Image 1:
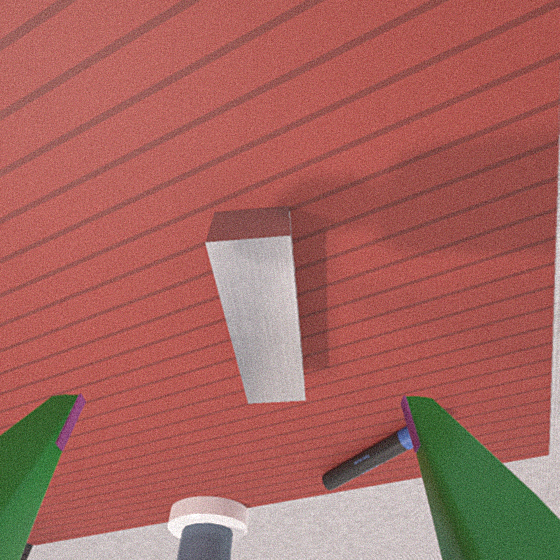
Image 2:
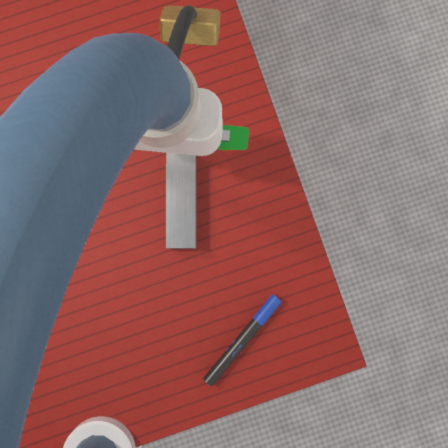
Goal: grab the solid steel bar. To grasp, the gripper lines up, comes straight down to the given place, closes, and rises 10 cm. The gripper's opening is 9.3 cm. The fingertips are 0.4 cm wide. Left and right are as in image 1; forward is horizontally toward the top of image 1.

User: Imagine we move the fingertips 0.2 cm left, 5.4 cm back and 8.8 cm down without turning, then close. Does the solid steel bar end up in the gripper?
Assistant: Yes.
